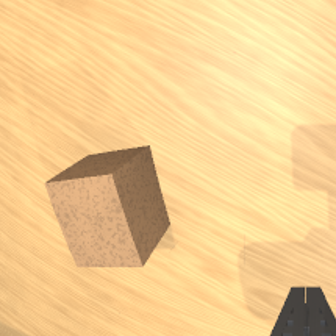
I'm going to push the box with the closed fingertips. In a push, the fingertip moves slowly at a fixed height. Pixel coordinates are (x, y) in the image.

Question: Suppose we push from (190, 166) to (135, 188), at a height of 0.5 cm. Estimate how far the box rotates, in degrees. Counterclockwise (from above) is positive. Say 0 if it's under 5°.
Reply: 0
